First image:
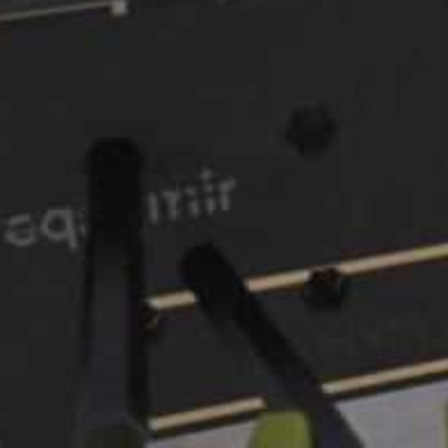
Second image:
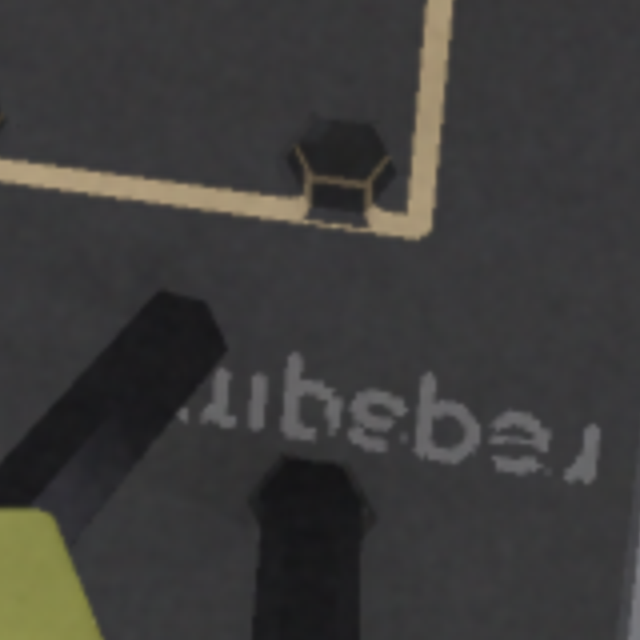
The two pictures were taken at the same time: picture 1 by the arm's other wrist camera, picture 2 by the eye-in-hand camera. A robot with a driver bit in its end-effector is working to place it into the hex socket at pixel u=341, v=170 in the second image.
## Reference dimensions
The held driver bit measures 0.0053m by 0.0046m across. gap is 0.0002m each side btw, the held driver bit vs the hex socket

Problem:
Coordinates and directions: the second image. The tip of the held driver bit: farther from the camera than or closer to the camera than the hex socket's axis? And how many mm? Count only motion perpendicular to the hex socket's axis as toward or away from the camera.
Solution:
8.9 mm farther
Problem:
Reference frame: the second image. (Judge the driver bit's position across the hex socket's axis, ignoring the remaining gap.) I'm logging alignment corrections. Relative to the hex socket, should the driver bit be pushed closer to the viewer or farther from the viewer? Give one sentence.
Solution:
It should be pushed closer to the viewer.
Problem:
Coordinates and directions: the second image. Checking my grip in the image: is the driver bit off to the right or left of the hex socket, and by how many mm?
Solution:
Left, 7.4 mm
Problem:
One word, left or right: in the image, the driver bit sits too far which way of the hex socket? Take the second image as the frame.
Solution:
left
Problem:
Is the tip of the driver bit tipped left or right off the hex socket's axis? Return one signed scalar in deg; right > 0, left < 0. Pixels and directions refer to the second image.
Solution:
+16.2
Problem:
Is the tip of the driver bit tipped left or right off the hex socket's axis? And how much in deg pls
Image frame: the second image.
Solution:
16.2° right
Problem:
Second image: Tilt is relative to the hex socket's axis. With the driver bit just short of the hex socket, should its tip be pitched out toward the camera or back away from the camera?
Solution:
Out toward the camera
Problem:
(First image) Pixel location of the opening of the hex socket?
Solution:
[138, 328]
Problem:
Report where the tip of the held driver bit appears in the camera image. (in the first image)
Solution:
[200, 261]
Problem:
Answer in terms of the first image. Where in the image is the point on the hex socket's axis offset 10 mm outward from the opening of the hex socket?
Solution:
[140, 385]
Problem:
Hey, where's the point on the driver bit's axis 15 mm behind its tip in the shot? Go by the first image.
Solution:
[254, 339]
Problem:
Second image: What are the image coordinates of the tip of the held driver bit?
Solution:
[182, 334]
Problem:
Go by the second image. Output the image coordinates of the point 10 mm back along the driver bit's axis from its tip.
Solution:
[111, 416]
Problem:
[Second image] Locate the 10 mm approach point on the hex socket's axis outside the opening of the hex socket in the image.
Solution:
[337, 262]
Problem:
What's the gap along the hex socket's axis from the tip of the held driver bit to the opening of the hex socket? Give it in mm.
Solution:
3.4 mm
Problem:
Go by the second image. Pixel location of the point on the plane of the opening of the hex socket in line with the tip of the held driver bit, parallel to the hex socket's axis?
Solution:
[187, 301]
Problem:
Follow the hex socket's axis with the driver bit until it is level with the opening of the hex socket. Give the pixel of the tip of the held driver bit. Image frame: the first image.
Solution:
[198, 245]
